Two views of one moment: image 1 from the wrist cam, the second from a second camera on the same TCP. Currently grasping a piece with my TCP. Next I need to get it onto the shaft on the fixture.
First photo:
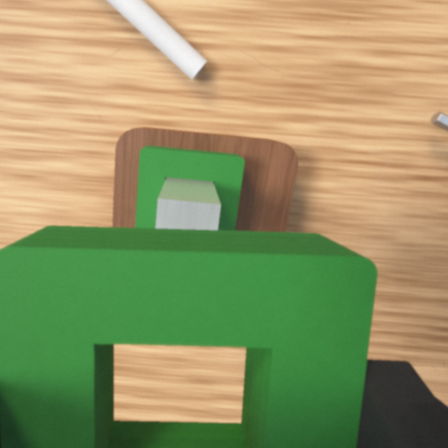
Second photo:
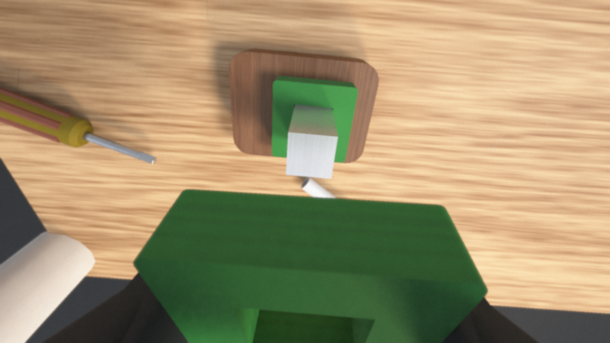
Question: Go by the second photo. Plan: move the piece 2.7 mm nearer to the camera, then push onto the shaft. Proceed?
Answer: Not yet. That move goes the wrong way. Tilt the piece's rear end 2° to the right and 7° nearer to the camera, pivoting on its leading end. Turn it 4° clockwise, as seen from its rear end. Move the piece 2.7 mm further from the camera. Then slide it straight on.
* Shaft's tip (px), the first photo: (186, 231)
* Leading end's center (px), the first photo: (179, 363)
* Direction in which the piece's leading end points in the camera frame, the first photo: [-0.01, -0.15, 0.99]
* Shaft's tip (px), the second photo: (310, 156)
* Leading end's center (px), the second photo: (307, 270)
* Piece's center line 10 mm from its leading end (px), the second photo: (304, 319)
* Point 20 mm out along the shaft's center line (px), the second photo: (309, 182)
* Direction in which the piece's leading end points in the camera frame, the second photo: [0.07, -0.61, 0.79]
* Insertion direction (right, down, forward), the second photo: [0.04, -0.51, 0.86]
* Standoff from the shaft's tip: 59.4 mm
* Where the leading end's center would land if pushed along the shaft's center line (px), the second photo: (311, 150)
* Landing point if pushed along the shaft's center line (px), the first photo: (185, 239)
